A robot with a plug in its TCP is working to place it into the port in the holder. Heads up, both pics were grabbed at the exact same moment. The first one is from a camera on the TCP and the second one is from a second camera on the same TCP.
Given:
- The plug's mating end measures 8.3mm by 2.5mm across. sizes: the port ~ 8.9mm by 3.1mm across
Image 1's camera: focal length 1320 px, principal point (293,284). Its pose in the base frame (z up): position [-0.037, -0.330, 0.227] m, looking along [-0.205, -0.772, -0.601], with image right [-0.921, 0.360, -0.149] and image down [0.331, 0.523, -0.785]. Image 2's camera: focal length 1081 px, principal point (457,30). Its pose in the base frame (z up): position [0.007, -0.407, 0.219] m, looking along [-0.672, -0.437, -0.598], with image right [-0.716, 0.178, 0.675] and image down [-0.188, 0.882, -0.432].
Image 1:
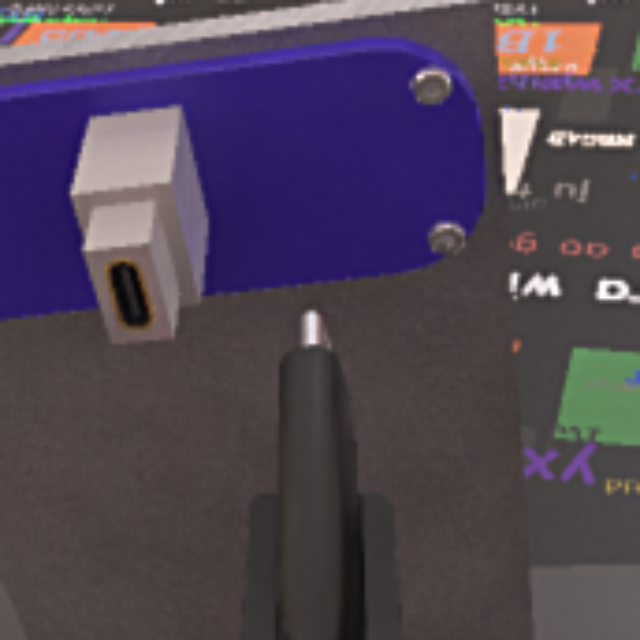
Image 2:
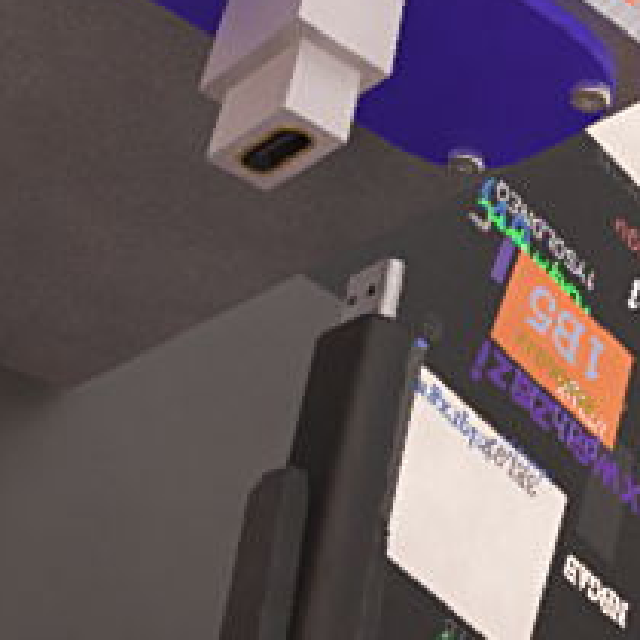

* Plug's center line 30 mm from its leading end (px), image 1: (319,566)
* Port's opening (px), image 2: (275,150)
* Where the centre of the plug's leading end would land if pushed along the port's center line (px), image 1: (317,332)
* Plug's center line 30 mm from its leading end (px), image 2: (312,584)
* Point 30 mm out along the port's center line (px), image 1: (93,505)
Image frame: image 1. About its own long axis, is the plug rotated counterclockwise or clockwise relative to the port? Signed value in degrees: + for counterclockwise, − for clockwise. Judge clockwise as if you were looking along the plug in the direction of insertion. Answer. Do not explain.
+5.7
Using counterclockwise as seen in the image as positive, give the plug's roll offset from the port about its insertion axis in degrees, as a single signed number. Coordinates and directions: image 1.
5.7
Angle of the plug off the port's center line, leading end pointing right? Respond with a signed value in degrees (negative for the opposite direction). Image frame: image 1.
-0.4
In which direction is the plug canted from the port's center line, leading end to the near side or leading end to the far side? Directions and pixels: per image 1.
Near side
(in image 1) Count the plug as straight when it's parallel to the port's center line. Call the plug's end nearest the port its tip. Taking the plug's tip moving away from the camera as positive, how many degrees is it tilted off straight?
-3.2°
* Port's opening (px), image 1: (129,295)
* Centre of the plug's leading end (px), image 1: (317,339)
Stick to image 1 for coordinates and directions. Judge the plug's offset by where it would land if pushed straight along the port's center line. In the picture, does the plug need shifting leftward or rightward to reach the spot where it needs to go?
It needs shifting leftward.
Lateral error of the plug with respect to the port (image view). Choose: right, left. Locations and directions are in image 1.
Right
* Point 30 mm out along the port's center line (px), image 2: (189,483)
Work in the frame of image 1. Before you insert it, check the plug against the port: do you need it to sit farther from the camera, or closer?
Closer
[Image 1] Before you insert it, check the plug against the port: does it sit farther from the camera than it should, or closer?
Farther
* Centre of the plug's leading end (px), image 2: (377,270)
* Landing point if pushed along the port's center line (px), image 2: (379,260)
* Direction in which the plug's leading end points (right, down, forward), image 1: [0.01, -0.65, 0.76]
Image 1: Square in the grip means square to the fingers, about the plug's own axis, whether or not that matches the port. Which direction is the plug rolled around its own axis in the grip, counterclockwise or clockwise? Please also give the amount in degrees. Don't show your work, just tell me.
Counterclockwise, 13.2°
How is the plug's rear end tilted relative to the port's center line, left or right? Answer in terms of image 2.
Left
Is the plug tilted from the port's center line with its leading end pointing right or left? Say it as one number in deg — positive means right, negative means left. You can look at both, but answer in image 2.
+2.0
